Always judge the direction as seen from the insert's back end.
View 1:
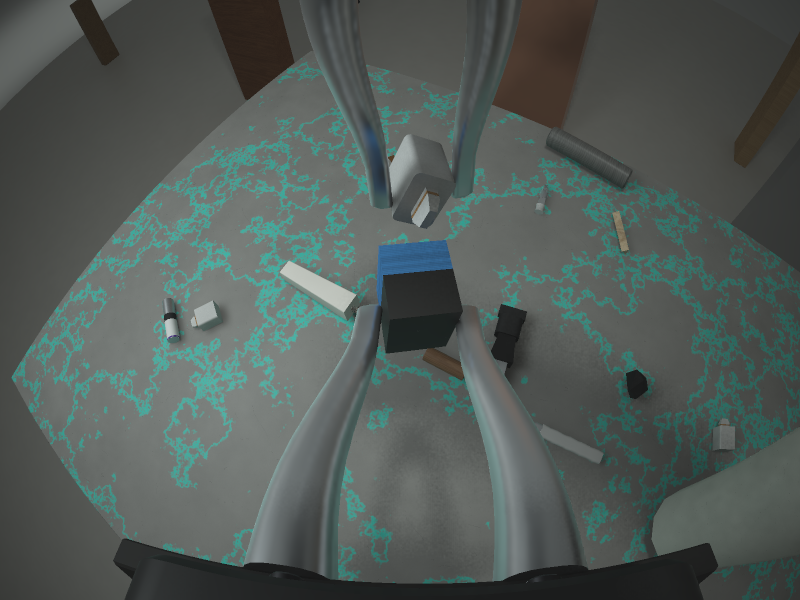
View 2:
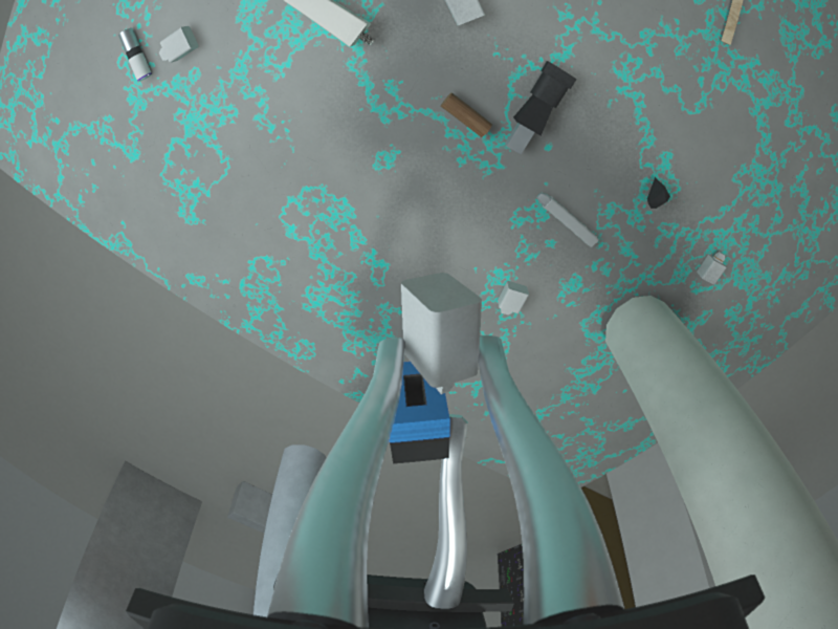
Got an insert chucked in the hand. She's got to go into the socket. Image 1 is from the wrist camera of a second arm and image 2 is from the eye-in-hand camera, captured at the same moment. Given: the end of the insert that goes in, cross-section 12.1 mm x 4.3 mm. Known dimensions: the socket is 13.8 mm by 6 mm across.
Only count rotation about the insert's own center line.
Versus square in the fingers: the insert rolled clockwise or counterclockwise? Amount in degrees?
Counterclockwise, 27°
